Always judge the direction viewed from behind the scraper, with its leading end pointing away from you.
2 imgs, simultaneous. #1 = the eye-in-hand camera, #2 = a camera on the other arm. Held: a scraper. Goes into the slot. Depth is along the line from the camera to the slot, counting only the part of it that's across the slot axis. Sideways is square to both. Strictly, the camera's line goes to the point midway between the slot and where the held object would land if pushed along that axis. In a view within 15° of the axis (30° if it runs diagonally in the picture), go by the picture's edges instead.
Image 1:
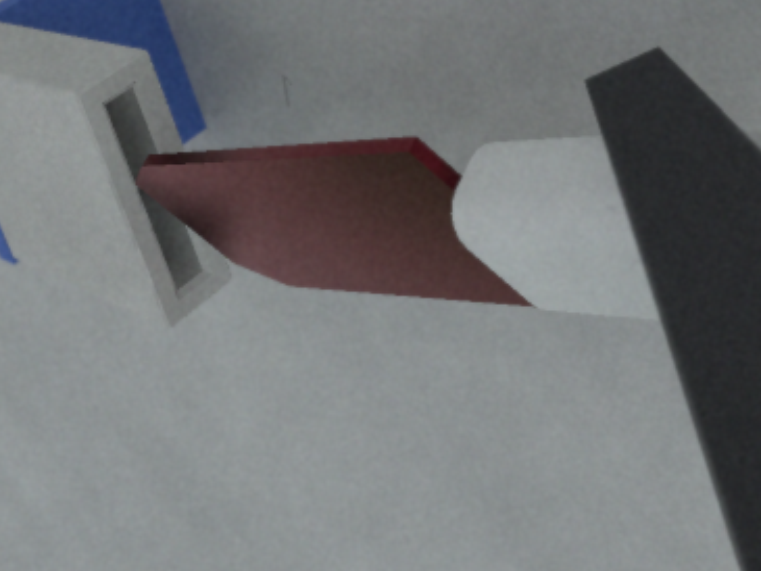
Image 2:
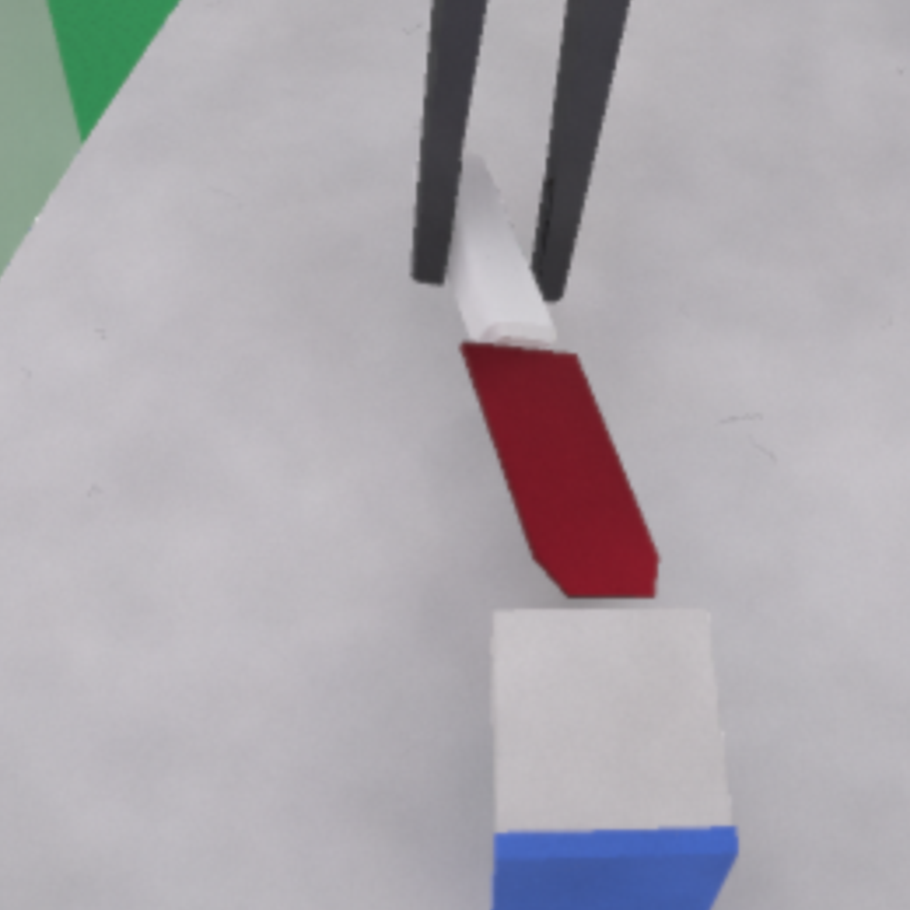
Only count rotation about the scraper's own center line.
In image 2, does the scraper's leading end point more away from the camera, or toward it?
Toward
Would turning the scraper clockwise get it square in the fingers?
Yes
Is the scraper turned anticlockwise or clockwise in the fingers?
Anticlockwise
